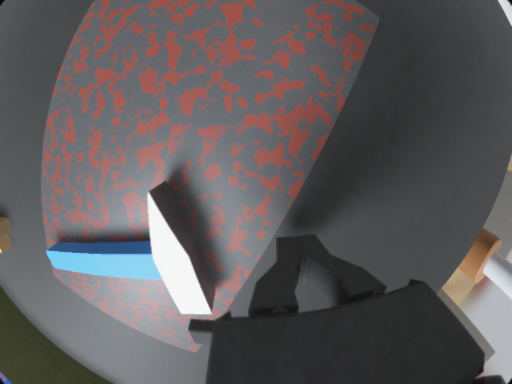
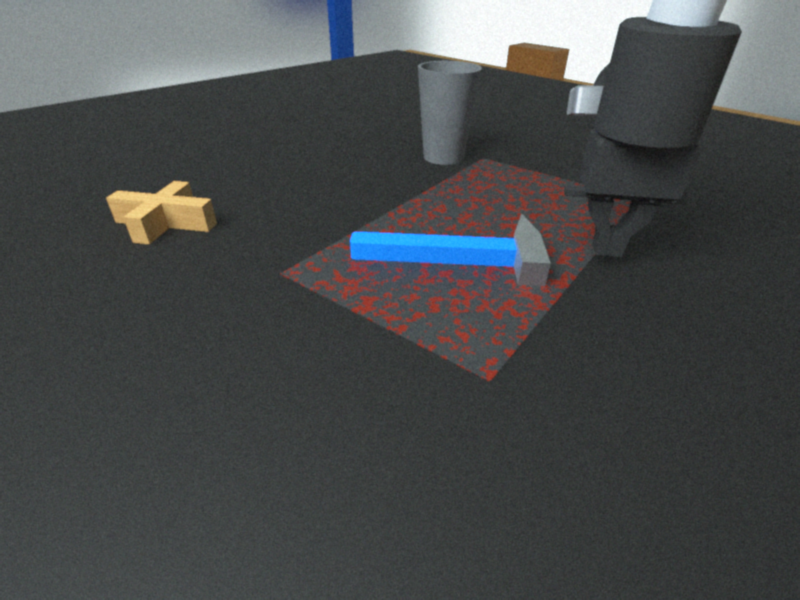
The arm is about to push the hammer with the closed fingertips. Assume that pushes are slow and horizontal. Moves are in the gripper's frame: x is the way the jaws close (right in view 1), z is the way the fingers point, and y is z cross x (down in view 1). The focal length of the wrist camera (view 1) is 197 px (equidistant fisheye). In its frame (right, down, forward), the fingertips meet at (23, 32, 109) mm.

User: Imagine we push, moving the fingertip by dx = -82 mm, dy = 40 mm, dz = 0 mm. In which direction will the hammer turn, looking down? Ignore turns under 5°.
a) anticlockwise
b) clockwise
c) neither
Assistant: b

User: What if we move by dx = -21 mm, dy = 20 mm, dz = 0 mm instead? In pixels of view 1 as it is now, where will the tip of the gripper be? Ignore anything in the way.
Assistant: (260, 277)

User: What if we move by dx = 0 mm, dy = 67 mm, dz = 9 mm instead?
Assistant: (287, 308)

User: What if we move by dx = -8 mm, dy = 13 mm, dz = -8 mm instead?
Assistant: (283, 274)

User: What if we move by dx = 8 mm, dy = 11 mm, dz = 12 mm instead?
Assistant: (302, 250)

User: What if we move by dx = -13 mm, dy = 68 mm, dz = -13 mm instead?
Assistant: (273, 332)
